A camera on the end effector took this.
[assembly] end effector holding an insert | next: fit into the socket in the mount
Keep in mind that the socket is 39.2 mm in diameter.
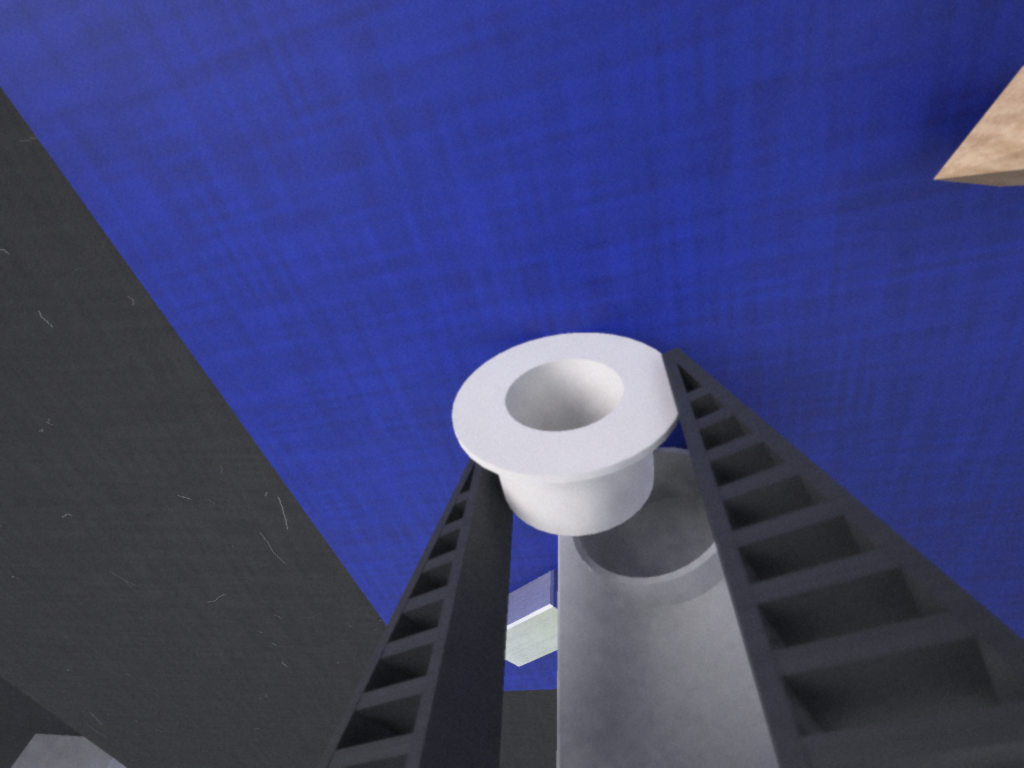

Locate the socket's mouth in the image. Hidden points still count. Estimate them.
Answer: (647, 508)

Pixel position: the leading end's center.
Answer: (576, 474)

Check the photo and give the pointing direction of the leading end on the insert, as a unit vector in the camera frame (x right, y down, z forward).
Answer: [0.19, 0.80, 0.57]

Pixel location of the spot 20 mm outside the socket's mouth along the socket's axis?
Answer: (620, 456)

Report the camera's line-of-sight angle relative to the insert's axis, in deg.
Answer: 44.4°

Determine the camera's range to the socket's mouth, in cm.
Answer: 14.1 cm

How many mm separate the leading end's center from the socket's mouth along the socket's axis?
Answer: 16 mm

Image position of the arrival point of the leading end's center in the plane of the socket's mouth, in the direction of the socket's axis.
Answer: (599, 511)

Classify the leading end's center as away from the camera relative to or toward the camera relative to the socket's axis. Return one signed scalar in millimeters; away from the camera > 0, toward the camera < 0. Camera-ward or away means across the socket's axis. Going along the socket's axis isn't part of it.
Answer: +7

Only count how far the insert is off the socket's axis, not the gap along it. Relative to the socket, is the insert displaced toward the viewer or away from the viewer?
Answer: Away from the viewer

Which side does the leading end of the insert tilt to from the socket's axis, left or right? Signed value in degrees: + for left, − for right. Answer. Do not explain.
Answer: +15.5

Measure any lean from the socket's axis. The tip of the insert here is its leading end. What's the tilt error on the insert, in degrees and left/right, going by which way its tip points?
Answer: 15.5° left

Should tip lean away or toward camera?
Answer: toward
